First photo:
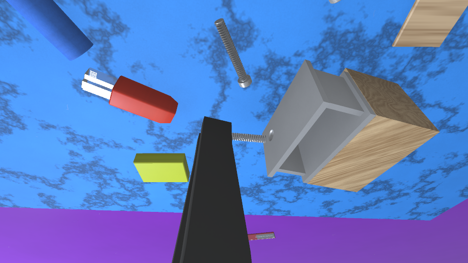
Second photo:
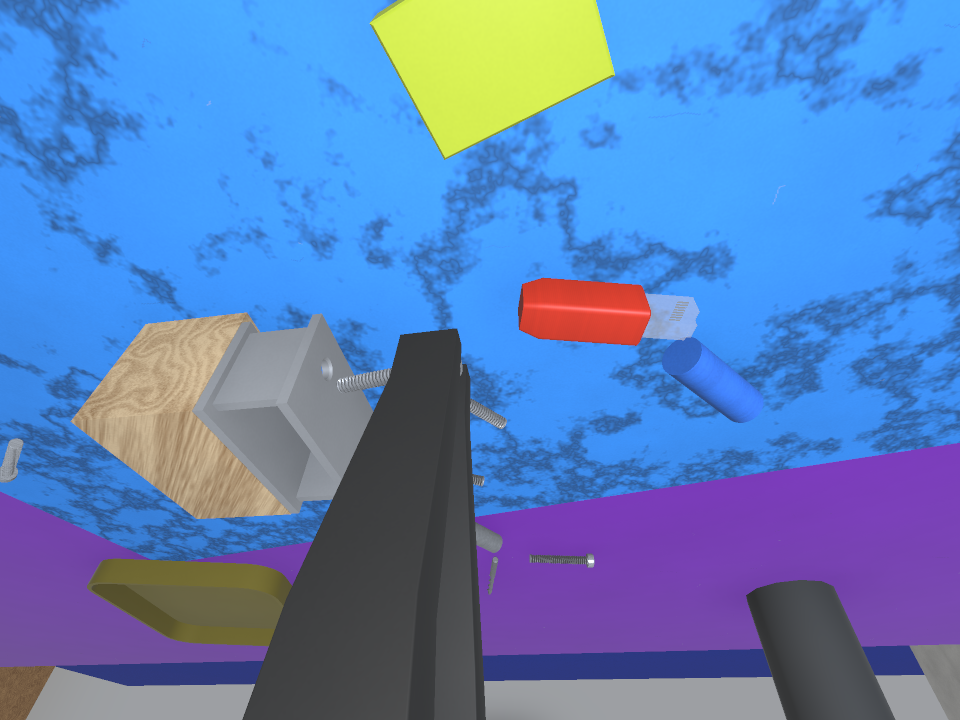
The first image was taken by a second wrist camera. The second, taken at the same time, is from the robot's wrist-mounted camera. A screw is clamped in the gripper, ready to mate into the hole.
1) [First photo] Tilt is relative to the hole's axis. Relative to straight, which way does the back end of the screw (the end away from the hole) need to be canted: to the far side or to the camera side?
Camera side
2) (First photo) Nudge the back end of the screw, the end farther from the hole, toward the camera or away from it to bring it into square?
Toward the camera
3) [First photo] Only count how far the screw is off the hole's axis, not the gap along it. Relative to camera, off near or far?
Near
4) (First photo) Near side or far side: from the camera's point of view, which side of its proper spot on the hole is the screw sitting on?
Near side
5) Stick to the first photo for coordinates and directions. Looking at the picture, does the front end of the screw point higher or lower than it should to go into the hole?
higher
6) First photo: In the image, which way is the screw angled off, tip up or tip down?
Tip up
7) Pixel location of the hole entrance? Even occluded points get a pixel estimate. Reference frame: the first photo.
(271, 135)
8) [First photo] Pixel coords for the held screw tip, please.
(265, 139)
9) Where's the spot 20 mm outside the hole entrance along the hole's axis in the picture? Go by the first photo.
(241, 129)
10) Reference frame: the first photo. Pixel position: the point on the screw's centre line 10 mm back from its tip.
(249, 137)
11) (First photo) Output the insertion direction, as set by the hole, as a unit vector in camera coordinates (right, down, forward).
[0.96, 0.20, 0.22]
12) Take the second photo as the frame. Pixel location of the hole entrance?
(327, 369)
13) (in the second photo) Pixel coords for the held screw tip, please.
(340, 385)
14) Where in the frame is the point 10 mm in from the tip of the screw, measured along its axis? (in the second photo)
(370, 380)
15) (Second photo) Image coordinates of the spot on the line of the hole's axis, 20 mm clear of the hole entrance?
(388, 363)
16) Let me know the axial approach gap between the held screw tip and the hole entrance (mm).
5.4
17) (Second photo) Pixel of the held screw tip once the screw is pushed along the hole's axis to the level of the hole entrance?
(324, 387)
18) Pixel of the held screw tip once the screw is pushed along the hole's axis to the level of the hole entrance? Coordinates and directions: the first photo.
(273, 140)
